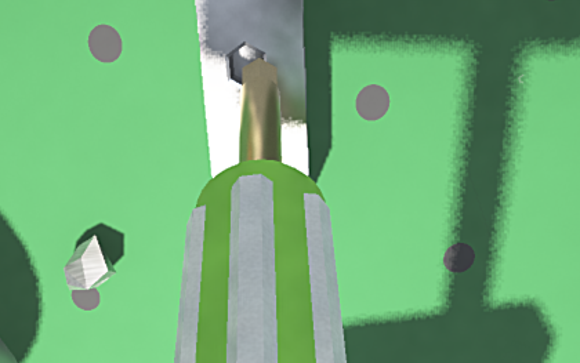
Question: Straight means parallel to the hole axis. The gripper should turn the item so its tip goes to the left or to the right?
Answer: So the tip goes to the right.
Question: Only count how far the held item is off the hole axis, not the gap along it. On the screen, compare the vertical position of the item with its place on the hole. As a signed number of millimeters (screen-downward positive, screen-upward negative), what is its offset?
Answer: +1.7 mm
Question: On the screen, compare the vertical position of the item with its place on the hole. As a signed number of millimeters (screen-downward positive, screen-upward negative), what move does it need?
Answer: -1.7 mm
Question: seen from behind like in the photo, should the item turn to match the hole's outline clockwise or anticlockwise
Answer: anticlockwise
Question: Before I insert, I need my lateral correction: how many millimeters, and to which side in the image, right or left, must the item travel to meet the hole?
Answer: 3.4 mm, left
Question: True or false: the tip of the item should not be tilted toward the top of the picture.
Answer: True
